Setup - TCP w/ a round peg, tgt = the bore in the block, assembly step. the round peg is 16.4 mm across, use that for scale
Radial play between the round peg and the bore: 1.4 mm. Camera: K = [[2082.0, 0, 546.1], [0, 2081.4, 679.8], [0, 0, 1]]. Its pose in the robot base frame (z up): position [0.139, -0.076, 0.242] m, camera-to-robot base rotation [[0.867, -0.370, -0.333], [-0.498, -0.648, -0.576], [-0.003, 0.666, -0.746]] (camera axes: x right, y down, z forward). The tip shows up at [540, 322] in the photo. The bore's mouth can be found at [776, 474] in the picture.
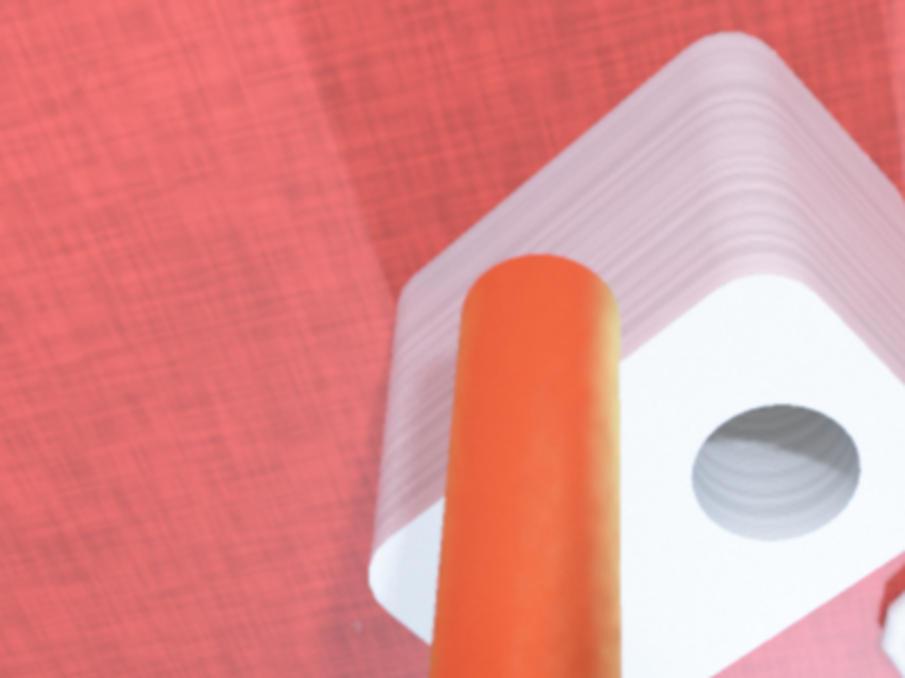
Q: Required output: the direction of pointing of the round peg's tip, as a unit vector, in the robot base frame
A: [0.04, 0.03, -1.00]

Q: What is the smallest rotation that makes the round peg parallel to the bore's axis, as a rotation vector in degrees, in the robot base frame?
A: [-2, 2, 0]

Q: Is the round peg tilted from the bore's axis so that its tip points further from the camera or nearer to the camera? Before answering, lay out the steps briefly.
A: Tip at [540, 322]
30 mm back along its center line: [532, 510]
If it were straight, that would be at [538, 497]
The difference has a component of 12.3 px further from the camera
At about 8.75 px/mm, that's 12.3 / 8.75 = 1.4 mm
Its back end leans asin(1.4 / 30) = 3° that way, so its tip points nearer to the camera
Answer: Nearer

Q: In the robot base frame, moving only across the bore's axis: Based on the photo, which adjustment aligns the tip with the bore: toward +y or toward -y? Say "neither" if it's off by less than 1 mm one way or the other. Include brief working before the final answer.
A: Move to the right ≈ 24.0 mm, along [0.91, -0.41, 0.00]
Move further from the camera ≈ 26.5 mm, along [-0.41, -0.91, 0.00]
y: 24.0 × -0.41 + 26.5 × -0.91 = -34.0 mm
Answer: -y

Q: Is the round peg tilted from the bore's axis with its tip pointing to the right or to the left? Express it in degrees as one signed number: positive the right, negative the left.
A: 1

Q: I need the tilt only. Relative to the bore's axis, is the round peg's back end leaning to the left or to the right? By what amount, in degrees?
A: 1° left

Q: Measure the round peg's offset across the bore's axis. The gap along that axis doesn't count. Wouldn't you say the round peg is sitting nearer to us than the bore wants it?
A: Yes

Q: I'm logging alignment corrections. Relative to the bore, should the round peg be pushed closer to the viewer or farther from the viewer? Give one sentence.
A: It should be pushed farther from the viewer.

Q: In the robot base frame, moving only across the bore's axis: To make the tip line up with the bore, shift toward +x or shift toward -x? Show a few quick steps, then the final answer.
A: Move to the right ≈ 24.0 mm, along [0.91, -0.41, 0.00]
Move further from the camera ≈ 26.5 mm, along [-0.41, -0.91, 0.00]
x: 24.0 × 0.91 + 26.5 × -0.41 = 11.0 mm
Answer: +x
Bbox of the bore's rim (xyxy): [691, 404, 861, 541]
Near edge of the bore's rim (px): [774, 404]
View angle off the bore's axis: 37°
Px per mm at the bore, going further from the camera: 7.2
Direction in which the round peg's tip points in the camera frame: [0.02, -0.70, 0.71]
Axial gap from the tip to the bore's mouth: 6.7 mm
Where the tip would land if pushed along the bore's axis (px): [540, 287]
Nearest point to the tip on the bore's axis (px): [780, 510]
